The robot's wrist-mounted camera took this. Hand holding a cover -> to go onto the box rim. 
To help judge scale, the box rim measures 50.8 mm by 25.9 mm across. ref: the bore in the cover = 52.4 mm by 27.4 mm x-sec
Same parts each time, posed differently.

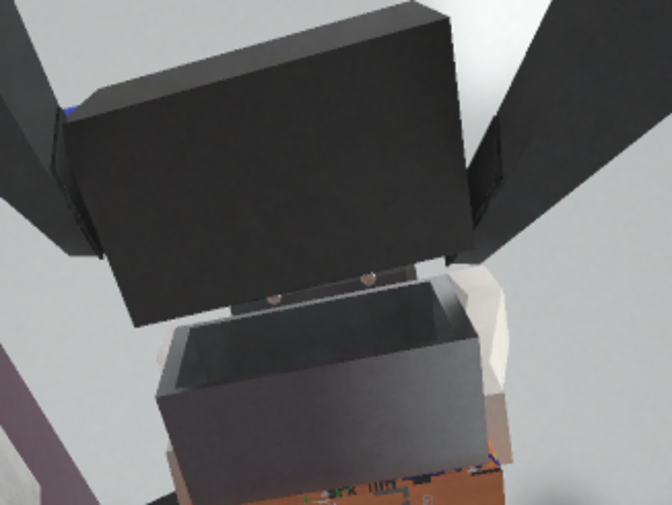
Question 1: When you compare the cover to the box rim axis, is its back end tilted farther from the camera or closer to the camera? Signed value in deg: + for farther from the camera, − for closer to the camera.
-2
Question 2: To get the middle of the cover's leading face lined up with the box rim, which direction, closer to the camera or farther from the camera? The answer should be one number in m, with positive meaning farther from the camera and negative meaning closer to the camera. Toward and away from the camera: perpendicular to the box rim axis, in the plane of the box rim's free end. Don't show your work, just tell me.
-0.0090
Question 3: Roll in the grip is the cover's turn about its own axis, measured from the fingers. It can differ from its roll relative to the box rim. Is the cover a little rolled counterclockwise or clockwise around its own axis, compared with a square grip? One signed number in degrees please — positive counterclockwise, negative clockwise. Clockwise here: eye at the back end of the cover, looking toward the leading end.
0
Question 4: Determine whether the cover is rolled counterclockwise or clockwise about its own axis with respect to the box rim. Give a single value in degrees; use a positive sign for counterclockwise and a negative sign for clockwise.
0
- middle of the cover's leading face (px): [296, 255]
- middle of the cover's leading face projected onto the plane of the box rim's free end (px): [308, 310]

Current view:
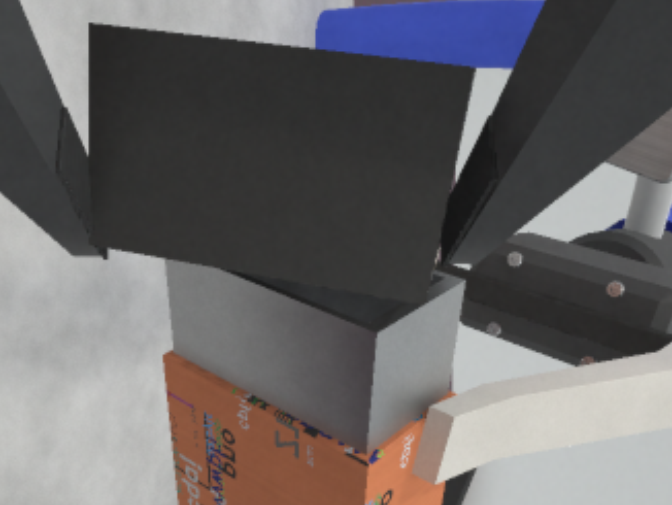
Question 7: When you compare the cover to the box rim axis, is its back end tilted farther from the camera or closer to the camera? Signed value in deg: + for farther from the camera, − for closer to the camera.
9
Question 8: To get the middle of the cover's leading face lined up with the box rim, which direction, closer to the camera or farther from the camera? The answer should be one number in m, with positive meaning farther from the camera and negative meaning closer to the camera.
0.0068
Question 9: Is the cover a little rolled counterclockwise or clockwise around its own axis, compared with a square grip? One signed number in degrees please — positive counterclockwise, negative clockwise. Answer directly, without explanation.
-14
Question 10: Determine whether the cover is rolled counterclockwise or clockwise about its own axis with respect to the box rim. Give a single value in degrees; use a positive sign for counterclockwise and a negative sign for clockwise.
28
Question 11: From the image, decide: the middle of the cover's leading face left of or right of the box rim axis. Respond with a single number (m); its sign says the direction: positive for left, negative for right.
0.0060
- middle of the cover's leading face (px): [273, 253]
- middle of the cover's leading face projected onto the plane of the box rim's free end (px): [273, 277]
